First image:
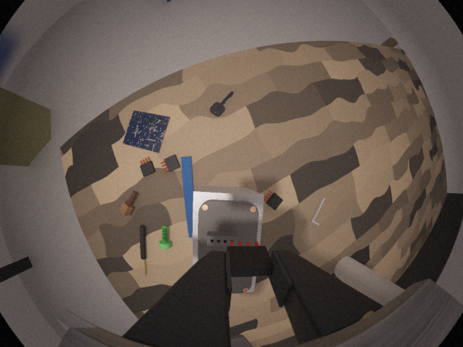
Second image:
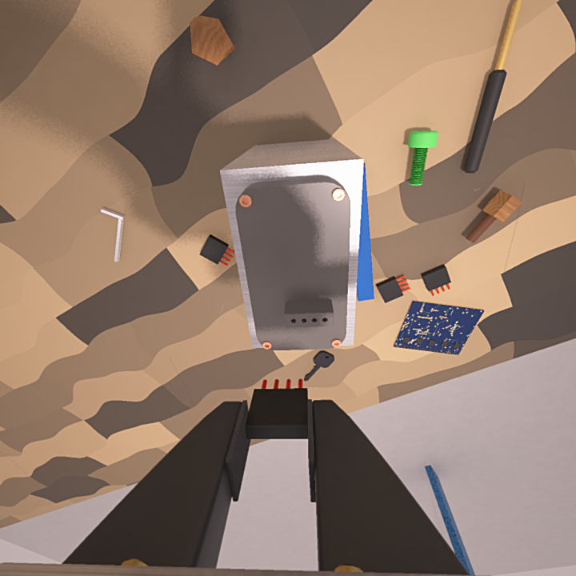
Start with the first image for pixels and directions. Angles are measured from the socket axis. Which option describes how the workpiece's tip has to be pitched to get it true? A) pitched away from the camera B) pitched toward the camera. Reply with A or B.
A
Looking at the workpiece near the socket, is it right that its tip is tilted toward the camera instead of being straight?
Yes
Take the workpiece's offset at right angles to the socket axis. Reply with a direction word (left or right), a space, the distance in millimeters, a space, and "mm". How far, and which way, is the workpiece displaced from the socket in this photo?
right 14.4 mm
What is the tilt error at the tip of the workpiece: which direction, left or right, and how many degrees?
Right, 2°
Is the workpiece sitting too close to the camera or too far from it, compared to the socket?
Too close
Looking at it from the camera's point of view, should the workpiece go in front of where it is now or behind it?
behind
